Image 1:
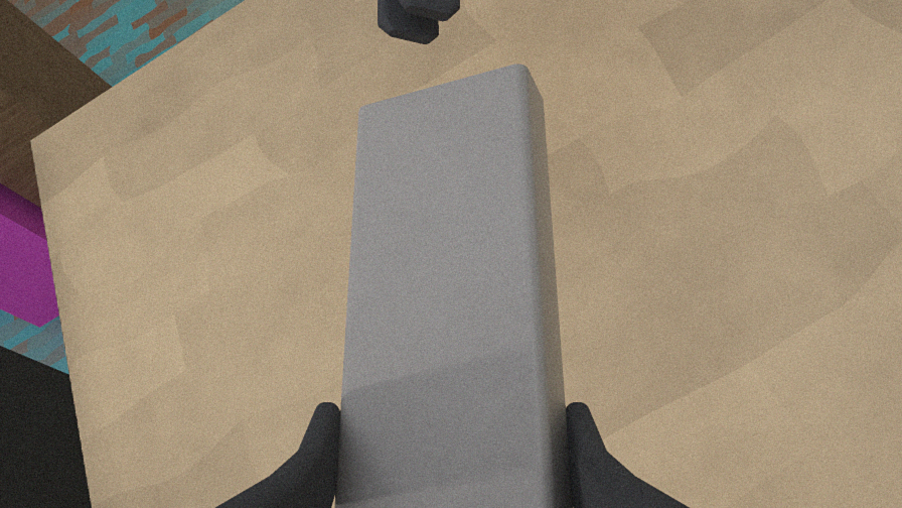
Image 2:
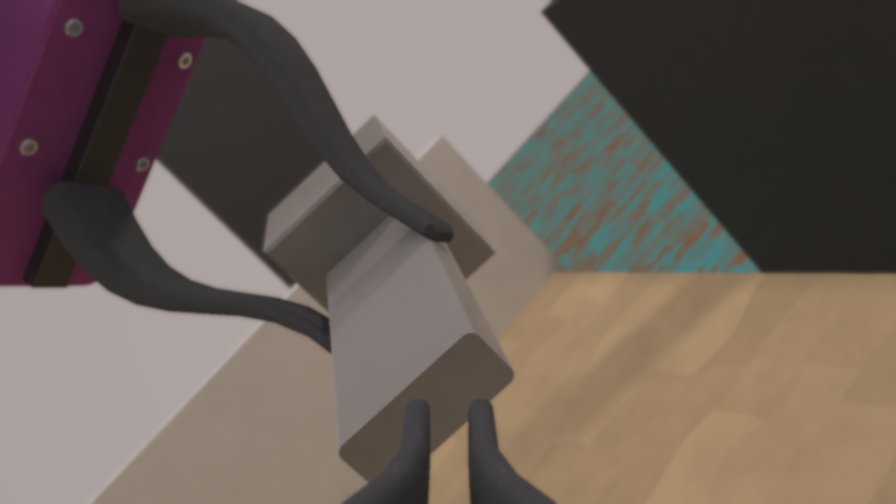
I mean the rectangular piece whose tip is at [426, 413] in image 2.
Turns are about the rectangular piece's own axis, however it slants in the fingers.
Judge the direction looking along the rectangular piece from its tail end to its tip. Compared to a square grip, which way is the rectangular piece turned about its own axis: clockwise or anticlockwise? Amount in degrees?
anticlockwise, 22°
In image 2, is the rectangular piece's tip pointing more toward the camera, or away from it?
toward
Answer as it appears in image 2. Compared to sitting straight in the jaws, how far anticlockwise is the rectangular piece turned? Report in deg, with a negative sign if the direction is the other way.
-22
